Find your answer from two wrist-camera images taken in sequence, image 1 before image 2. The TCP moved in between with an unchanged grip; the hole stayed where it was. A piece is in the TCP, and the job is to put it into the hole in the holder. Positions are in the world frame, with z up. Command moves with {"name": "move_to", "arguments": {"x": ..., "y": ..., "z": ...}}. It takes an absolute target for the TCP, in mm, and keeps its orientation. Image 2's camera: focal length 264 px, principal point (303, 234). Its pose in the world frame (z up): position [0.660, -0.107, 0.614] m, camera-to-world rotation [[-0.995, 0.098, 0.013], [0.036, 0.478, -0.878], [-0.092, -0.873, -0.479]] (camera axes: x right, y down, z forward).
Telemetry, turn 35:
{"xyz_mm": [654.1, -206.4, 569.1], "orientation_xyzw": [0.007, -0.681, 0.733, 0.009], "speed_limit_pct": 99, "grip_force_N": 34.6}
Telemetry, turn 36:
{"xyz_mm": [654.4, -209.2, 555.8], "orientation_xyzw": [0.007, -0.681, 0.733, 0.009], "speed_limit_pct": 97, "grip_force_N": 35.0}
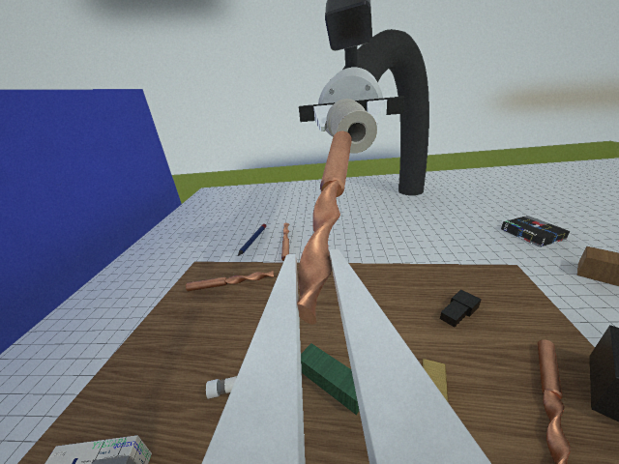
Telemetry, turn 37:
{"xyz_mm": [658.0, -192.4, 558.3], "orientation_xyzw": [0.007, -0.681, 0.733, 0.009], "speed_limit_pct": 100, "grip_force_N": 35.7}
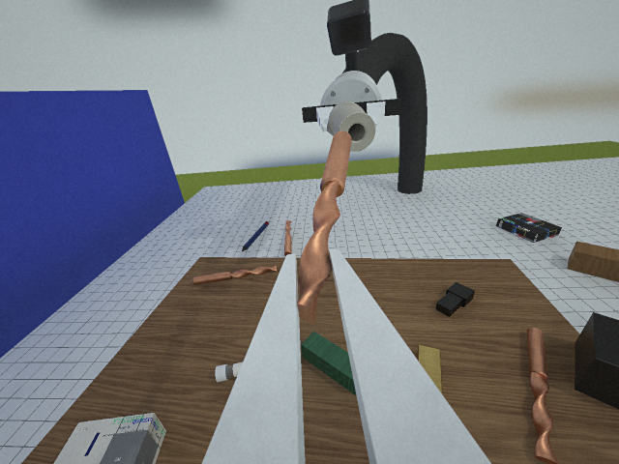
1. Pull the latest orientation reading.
[0.007, -0.681, 0.733, 0.009]
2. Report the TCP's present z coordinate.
558.3
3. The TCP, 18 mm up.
{"name": "move_to", "arguments": {"x": 658.0, "y": -192.4, "z": 576.3}}
